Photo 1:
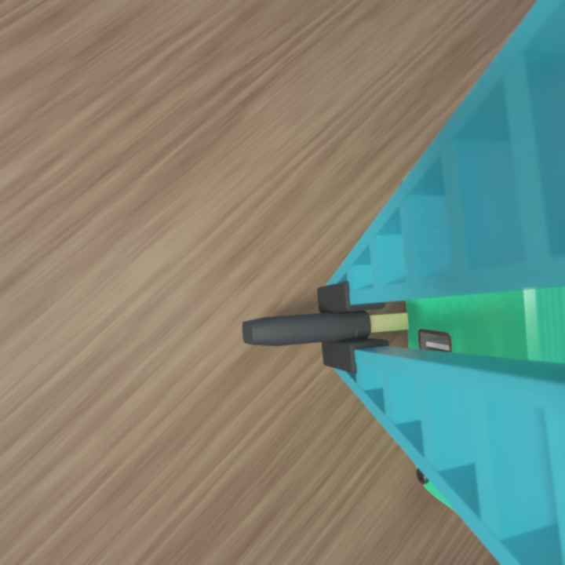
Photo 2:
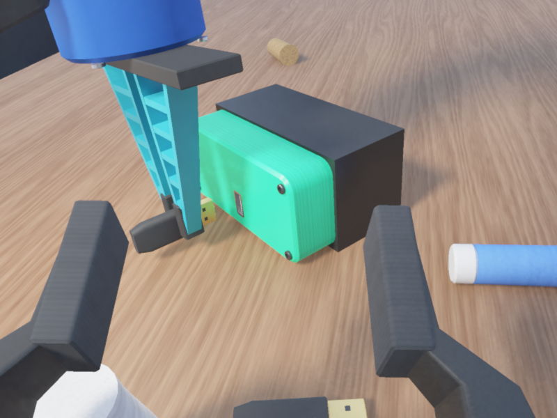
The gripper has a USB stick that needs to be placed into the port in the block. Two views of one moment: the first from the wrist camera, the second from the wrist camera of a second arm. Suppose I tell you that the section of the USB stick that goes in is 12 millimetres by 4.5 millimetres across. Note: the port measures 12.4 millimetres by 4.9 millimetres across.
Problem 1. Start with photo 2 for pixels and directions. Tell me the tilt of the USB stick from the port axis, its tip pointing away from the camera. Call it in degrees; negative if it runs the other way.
0

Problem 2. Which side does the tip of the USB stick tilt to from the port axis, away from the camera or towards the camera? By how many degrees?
0°

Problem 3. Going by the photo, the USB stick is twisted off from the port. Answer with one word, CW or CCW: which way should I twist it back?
CW

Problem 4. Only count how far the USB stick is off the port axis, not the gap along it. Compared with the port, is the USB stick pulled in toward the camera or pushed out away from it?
Pushed out

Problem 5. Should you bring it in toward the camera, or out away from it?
In toward the camera
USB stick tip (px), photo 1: (396, 320)
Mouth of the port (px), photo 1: (434, 342)
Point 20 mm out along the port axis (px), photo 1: (371, 350)
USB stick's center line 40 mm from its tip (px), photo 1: (257, 331)
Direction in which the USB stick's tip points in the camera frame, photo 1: [0.95, -0.04, 0.30]
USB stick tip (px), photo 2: (212, 208)
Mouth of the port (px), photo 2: (239, 204)
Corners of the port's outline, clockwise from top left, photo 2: (234, 191), (239, 195), (243, 216), (238, 212)
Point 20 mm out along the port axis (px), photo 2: (204, 219)
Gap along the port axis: 12 mm
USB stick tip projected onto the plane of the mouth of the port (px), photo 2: (232, 200)
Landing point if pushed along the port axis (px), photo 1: (431, 317)
